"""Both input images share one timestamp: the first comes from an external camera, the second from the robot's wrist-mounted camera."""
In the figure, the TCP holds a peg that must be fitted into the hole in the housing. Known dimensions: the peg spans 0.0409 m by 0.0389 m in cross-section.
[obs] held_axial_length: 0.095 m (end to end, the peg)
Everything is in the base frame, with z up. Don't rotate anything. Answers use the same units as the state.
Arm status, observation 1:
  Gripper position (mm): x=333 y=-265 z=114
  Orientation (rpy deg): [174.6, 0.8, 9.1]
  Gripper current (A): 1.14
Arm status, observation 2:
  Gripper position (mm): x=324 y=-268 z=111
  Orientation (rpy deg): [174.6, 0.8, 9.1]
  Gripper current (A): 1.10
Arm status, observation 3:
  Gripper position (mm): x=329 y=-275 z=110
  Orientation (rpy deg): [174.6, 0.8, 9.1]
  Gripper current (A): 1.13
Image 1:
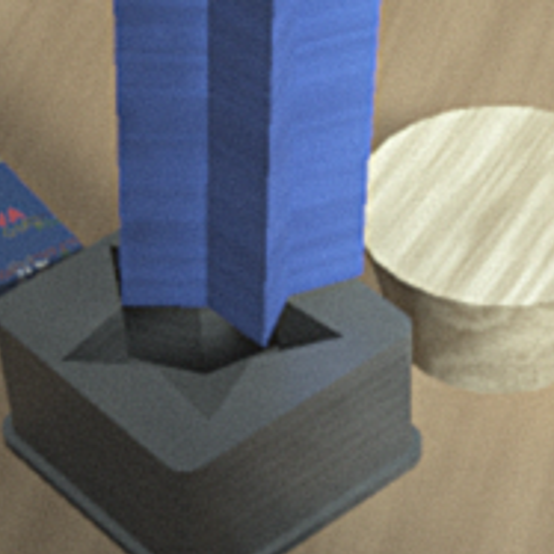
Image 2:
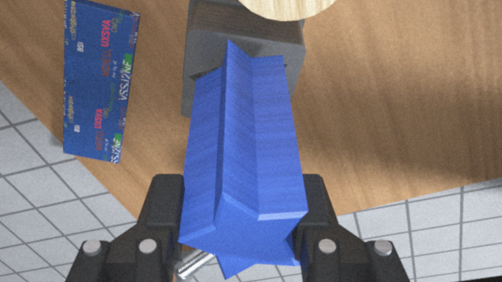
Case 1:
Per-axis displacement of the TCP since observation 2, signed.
x=5 y=-7 z=-1

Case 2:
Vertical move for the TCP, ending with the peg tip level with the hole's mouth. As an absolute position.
x=329 y=-275 z=104
